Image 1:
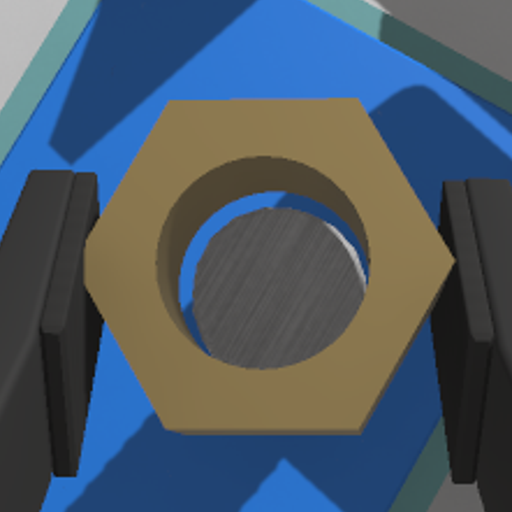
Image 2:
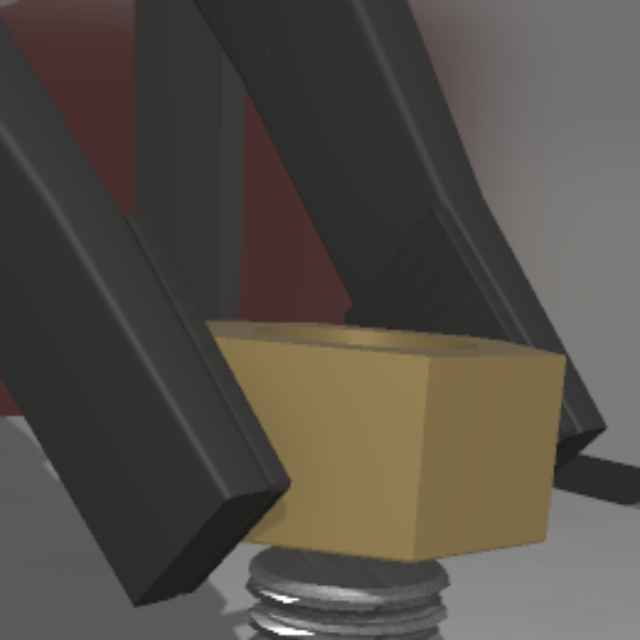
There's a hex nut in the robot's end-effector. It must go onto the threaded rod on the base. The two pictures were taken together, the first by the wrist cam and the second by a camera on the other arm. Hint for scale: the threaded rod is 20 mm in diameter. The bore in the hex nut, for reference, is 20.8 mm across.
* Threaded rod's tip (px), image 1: (278, 292)
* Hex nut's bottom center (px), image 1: (274, 286)
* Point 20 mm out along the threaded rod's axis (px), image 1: (273, 260)
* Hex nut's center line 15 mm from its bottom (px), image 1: (264, 265)
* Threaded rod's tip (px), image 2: (349, 562)
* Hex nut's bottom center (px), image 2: (353, 520)
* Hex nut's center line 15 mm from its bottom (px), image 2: (364, 359)
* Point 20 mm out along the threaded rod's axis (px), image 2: (360, 350)
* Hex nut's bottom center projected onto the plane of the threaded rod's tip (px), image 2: (351, 562)
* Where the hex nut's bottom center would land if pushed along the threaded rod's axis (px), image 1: (275, 292)
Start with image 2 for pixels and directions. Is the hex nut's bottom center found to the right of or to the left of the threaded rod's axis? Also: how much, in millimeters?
Right, 0.2 mm
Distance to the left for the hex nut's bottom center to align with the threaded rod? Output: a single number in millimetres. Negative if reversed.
+0.2
